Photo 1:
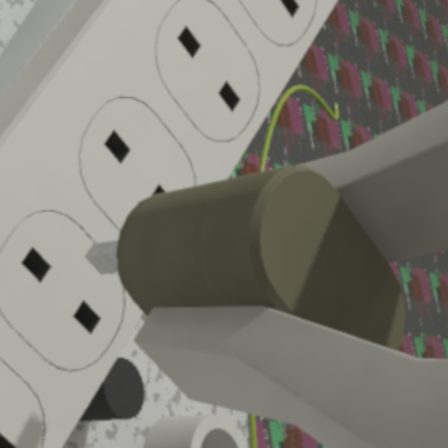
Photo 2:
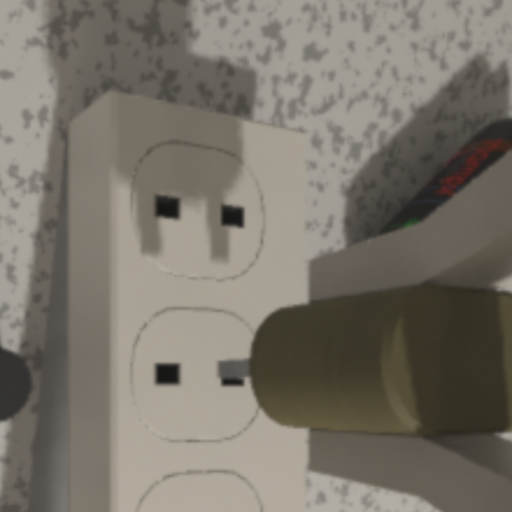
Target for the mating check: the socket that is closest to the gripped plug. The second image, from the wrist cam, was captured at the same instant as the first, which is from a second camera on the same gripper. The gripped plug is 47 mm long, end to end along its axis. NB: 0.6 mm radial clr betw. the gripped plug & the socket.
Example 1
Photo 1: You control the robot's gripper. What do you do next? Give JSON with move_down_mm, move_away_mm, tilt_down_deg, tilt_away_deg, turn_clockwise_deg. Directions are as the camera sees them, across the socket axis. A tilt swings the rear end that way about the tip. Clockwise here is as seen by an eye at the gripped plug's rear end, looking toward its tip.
{"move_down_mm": -0.3, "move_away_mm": 0.3, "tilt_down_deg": 0, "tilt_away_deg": 0, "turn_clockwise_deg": 0}

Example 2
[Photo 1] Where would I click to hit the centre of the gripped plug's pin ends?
(123, 289)

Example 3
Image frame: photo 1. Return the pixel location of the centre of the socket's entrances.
(62, 291)

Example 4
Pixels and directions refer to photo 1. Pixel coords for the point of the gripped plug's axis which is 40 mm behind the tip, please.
(294, 282)

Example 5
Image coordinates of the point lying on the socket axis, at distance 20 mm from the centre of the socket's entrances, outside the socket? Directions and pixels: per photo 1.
(118, 288)

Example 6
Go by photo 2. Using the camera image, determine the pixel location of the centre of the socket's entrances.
(200, 374)

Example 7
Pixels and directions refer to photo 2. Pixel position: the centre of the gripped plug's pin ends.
(263, 370)

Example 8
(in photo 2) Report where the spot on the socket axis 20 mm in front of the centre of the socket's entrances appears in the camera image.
(257, 372)

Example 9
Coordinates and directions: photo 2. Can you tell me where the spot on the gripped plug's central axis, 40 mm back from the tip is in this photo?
(435, 362)

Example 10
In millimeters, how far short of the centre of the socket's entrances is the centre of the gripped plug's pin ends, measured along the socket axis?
21.8 mm

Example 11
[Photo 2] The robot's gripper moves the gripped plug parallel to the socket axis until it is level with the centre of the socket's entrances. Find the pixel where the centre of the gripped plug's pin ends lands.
(200, 373)

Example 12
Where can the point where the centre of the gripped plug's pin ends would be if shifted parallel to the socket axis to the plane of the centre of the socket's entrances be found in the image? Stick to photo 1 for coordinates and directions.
(61, 292)
